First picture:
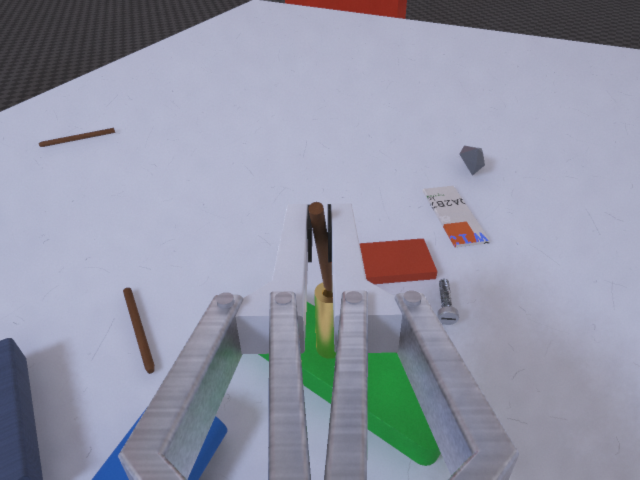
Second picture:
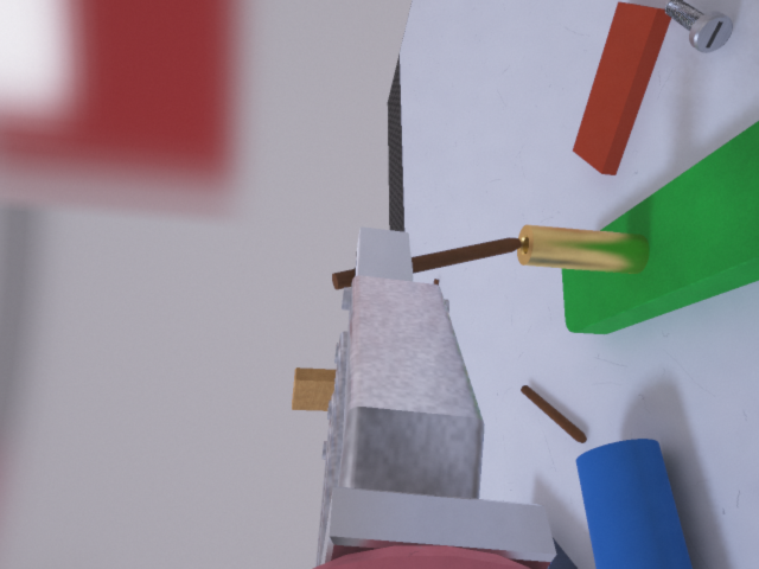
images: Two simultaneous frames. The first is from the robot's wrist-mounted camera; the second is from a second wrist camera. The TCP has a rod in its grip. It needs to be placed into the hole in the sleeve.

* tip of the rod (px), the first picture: (329, 287)
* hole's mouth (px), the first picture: (329, 291)
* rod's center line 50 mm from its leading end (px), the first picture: (319, 229)
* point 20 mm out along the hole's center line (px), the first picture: (329, 258)
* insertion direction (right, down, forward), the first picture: [0.02, 0.76, 0.65]
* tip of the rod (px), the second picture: (517, 243)
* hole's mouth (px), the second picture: (524, 245)
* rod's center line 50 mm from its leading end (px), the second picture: (378, 272)
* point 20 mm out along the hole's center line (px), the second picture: (465, 240)
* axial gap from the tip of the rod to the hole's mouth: 2 mm
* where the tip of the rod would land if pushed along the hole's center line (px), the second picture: (524, 243)
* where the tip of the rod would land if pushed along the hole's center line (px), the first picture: (329, 290)
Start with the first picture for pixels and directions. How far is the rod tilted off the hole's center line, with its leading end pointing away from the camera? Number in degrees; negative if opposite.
20
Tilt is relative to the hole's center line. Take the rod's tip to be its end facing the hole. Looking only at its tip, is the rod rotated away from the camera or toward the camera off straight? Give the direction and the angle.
Away from the camera, 20°
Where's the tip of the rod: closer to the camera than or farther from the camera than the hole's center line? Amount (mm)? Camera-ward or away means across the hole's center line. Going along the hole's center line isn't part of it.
farther, 1 mm
